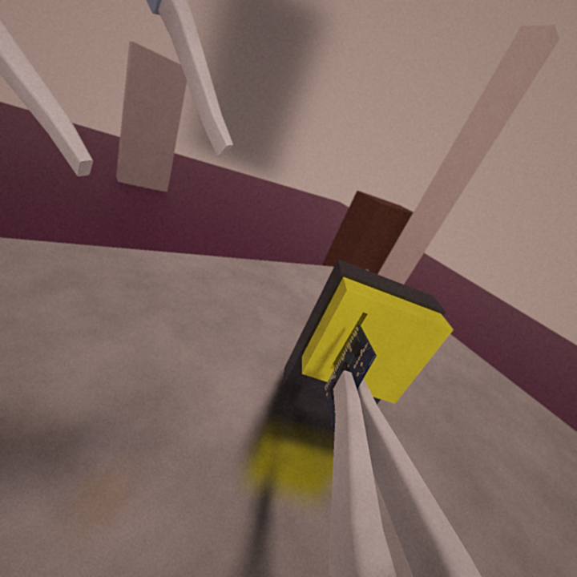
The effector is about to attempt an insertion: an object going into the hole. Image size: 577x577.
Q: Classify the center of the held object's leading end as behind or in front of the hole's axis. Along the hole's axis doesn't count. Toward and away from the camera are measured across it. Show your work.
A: Leading end at (341, 357), hole at (347, 342)
Gap along the axis ≈ 15.2 mm
Pushed straight in, it lands at (339, 341)
Its miss has a component of 2.7 px toward the viewer
Scale that way ≈ 1.29 px/mm
Offset = 2.7 / 1.29 = 2.1 mm
Answer: in front
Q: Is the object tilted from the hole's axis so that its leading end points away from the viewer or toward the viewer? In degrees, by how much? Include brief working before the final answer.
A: If it were straight, the object would be seen about 41° from end-on
It's seen about 34° from end-on
Its rear end leans 41 - 34 = 7° toward the viewer, so its leading end points away from the viewer
Answer: away, 7°
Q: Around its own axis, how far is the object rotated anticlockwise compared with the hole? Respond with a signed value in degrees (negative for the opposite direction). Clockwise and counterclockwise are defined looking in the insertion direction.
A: -1
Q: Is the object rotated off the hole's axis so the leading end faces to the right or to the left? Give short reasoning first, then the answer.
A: Leading end at (341, 357)
10 mm back along its center line: (344, 367)
If it were straight, that would be at (343, 369)
The difference has a component of 1.6 px to the right
At about 1.84 px/mm, that's 1.6 / 1.84 = 0.9 mm
Its rear end leans asin(0.9 / 10) = 5° that way, so its leading end points to the left
Answer: left
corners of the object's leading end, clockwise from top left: (357, 324), (360, 325), (327, 387), (324, 386)
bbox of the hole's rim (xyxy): [329, 312, 367, 369]
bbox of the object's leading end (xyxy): [324, 324, 360, 387]
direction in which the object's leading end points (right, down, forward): [-0.02, -0.33, 0.95]
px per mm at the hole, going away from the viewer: 1.3
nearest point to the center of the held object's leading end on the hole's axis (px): (351, 358)
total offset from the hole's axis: 5.7 mm
